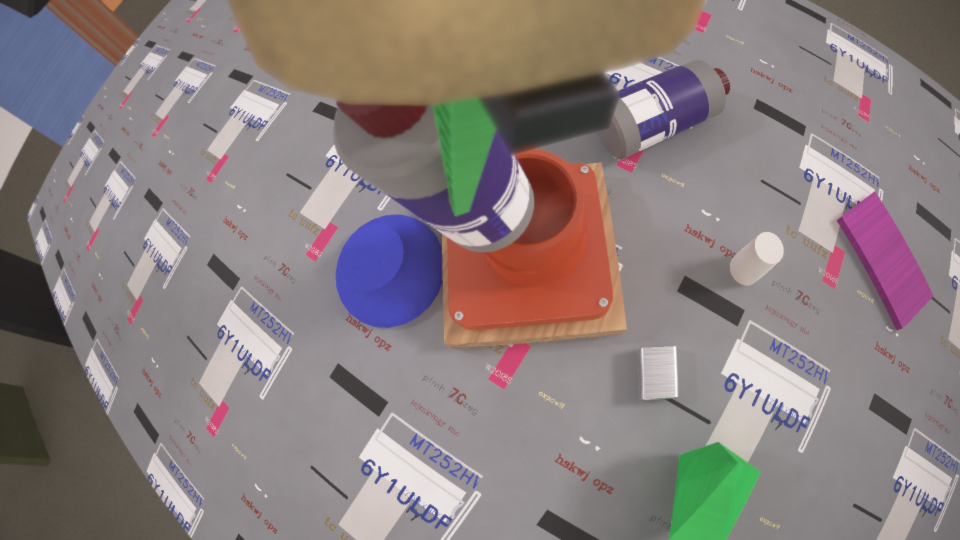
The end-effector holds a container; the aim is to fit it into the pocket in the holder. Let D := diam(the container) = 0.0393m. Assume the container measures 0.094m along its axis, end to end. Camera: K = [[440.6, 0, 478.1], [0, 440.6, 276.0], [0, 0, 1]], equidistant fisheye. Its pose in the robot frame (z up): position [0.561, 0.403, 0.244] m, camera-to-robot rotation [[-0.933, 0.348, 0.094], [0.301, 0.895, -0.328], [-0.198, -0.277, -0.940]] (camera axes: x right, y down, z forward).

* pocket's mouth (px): [525, 197]
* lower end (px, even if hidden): [487, 206]
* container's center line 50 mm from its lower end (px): [442, 155]
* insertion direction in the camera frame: [0.20, 0.28, 0.94]
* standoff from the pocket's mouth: 8 mm
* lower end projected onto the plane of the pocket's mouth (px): [491, 214]
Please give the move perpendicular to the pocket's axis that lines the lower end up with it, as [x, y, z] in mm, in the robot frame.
[-16.3, -1.9, 0.0]
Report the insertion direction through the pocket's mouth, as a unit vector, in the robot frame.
[0.00, 0.00, -1.00]
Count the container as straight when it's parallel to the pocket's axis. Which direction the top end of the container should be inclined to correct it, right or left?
It should be inclined to the right.
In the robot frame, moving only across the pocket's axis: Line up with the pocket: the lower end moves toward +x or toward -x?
-x
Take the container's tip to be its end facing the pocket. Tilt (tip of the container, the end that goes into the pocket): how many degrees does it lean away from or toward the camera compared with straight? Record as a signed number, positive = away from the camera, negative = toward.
4°
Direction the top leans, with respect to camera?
Toward the camera.
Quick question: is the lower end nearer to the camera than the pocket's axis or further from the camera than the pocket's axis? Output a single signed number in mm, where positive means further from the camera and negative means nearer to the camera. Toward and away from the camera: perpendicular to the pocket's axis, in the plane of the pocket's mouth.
-3
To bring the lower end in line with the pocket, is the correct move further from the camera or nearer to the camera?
further
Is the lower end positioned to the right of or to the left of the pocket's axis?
left
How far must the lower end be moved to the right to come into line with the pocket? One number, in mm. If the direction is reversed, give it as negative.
16
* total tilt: 8 degrees
